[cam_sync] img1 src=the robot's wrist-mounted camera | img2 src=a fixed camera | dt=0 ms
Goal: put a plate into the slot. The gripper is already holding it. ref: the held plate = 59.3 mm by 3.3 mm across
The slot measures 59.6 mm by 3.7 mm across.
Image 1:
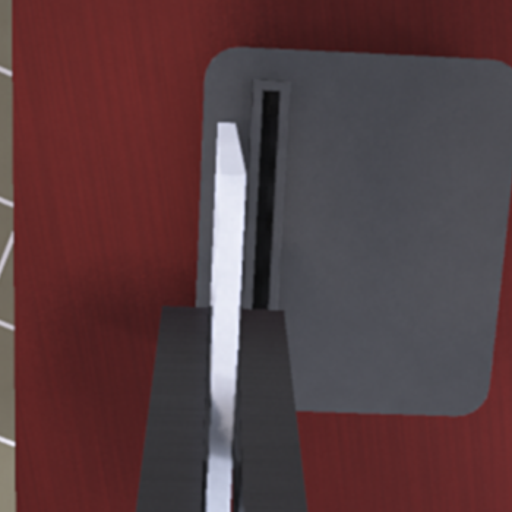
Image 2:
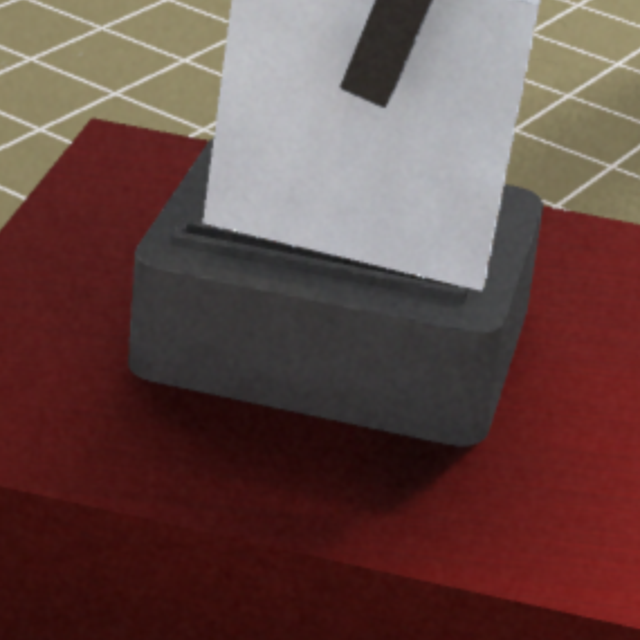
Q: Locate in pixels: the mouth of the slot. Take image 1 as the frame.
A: [264, 232]
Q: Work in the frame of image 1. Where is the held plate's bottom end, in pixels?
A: [220, 267]
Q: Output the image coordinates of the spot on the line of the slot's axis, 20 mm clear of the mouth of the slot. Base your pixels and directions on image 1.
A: [269, 251]
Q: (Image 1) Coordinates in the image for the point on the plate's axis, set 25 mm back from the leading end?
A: [221, 303]
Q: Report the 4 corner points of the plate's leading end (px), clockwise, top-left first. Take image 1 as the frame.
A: [218, 122], [235, 123], [222, 400], [206, 399]
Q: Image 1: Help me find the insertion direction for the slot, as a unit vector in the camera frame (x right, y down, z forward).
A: [-0.03, -0.21, 0.98]
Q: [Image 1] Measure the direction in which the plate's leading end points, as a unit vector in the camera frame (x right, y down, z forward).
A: [-0.03, -0.25, 0.97]
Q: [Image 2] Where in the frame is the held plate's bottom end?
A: [343, 253]
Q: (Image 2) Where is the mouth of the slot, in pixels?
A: [320, 254]
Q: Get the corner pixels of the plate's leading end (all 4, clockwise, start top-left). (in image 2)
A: [207, 216], [484, 283], [481, 291], [202, 223]
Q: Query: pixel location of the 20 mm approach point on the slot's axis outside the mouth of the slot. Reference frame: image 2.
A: [329, 171]
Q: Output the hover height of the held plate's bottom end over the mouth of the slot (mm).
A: 6.6
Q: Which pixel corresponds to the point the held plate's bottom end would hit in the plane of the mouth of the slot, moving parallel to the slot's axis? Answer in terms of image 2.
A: [340, 281]
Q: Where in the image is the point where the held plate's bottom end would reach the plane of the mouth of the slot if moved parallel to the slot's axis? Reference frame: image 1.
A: [220, 260]
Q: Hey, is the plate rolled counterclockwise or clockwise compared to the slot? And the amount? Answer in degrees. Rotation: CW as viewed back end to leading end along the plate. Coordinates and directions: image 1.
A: 0°
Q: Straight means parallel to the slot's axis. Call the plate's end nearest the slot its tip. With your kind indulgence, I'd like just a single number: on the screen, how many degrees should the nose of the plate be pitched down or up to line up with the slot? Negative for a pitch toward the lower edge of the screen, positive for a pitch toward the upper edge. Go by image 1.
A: -3°
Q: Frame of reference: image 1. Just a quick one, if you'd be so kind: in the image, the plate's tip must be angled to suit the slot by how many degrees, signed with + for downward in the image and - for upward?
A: +3°
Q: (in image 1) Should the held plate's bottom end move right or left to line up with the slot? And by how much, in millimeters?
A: 9.4 mm right
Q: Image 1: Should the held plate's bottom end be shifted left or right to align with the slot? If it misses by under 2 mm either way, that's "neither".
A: right
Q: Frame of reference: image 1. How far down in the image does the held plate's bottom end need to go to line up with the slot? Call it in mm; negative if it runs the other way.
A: -5.9
